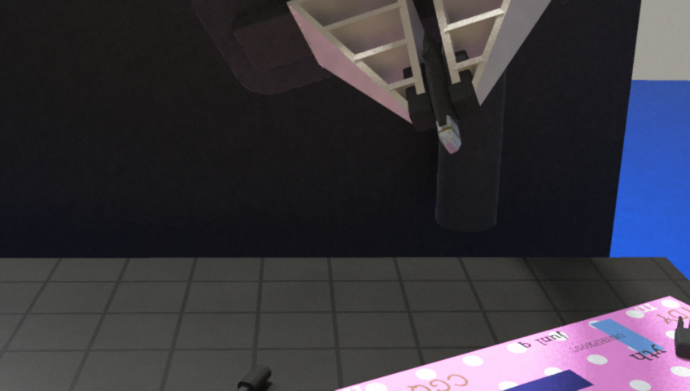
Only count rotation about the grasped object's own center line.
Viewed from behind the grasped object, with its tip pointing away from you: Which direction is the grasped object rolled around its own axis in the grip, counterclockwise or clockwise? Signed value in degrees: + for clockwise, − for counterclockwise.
11.6

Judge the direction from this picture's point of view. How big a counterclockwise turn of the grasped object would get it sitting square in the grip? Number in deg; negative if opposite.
-11.6

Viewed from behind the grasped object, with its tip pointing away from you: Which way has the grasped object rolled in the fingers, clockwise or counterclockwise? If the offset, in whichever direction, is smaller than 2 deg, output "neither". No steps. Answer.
Clockwise

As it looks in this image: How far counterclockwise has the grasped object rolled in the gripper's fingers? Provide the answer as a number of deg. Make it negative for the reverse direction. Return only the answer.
11.6
